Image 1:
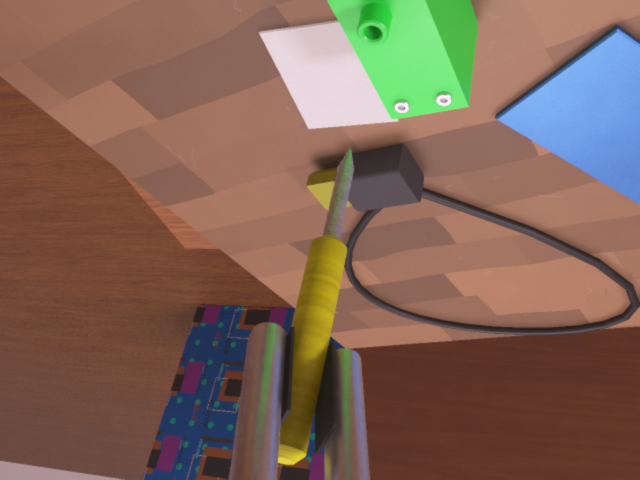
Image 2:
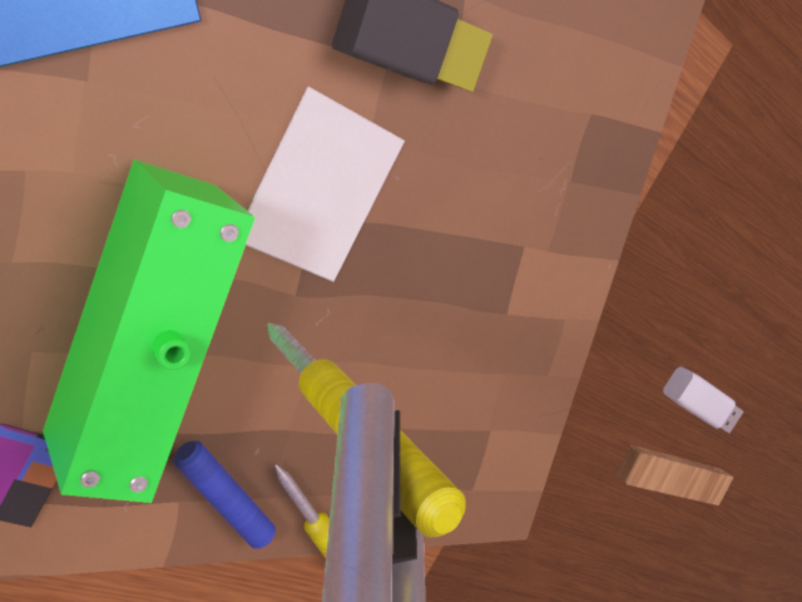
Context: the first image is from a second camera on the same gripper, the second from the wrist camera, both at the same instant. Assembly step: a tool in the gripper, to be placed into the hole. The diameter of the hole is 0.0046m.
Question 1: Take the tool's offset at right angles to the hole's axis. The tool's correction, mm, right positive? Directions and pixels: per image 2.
-17.8 mm
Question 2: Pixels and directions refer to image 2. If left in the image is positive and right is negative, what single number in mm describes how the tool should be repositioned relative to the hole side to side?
+17.8 mm
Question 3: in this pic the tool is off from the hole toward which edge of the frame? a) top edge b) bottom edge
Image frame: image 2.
a
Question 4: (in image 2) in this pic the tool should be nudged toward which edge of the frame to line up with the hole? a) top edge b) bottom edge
b
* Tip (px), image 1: (349, 149)
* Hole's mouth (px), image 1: (372, 34)
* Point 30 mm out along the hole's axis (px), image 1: (351, 124)
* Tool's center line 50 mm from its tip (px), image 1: (313, 320)
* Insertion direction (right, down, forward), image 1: [0.19, -0.84, 0.50]
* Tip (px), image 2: (268, 324)
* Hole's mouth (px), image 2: (175, 355)
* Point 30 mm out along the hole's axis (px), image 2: (210, 409)
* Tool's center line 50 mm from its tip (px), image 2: (360, 424)
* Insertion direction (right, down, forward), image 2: [-0.47, -0.34, 0.81]
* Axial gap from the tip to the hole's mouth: 20.0 mm
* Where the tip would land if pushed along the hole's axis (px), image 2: (241, 294)
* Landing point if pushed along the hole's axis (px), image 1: (362, 93)
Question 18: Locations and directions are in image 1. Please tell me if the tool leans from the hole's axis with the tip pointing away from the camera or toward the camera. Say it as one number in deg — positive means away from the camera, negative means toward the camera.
0
